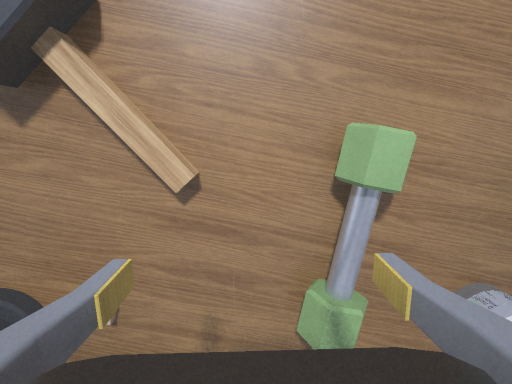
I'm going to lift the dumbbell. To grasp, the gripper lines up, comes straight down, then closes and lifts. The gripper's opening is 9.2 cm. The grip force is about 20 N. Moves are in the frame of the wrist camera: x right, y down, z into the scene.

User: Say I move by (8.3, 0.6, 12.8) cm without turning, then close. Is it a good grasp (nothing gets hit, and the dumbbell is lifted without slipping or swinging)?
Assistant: No.

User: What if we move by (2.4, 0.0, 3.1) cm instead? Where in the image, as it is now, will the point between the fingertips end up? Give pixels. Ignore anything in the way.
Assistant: (302, 252)

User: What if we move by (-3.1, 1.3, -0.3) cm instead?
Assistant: (170, 305)

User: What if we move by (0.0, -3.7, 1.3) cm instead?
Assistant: (254, 175)

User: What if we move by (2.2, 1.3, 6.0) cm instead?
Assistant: (291, 264)
